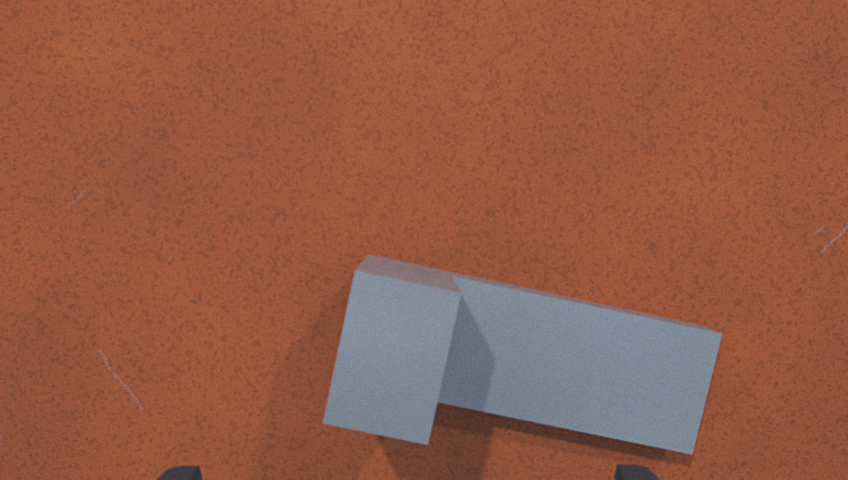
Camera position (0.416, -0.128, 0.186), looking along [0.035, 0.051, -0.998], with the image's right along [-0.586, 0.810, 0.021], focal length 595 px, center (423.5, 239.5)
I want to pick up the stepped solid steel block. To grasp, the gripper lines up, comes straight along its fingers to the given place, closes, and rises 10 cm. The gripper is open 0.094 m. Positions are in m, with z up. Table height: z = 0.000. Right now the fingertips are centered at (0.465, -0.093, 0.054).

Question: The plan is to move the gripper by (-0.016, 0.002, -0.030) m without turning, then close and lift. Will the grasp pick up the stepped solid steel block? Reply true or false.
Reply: true

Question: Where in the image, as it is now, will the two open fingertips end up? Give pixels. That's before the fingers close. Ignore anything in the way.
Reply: (278, 382) and (617, 382)

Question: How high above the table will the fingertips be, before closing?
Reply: 0.024 m

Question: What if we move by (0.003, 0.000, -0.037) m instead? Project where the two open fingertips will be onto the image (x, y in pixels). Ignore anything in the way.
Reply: (240, 422) and (565, 422)

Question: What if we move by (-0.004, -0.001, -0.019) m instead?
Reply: (232, 425) and (596, 424)

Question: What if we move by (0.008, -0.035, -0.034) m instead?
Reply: (123, 369) and (459, 369)

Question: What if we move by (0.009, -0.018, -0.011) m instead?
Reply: (133, 441) and (519, 440)

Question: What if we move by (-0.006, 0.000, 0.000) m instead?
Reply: (217, 449) and (632, 448)
